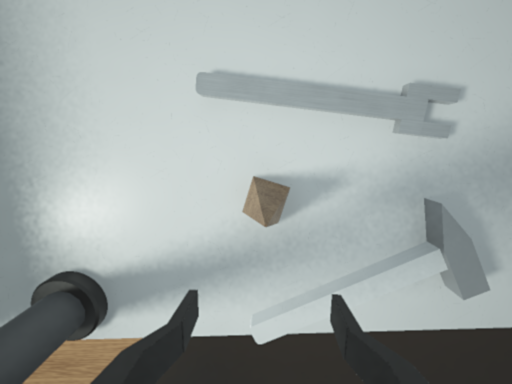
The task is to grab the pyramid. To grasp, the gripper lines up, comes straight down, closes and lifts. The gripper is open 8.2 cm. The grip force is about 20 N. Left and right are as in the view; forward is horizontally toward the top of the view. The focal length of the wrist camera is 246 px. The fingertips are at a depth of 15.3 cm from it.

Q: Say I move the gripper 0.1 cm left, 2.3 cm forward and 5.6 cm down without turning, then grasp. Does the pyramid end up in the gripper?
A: No
